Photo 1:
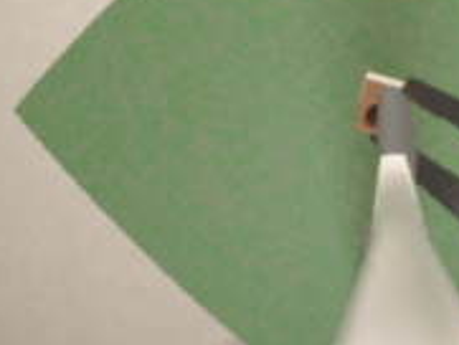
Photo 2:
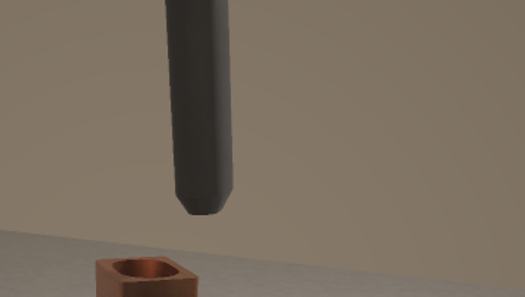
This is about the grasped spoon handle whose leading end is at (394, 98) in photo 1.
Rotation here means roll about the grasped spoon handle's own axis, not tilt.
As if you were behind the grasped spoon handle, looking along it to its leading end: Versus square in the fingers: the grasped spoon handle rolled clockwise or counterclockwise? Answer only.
counterclockwise
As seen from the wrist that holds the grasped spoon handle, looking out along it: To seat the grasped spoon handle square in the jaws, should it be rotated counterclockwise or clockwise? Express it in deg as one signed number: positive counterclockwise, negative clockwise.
-31
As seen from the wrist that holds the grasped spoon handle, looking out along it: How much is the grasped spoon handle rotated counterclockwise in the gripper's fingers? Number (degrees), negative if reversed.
+31
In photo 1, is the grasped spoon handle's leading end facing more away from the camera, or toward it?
away
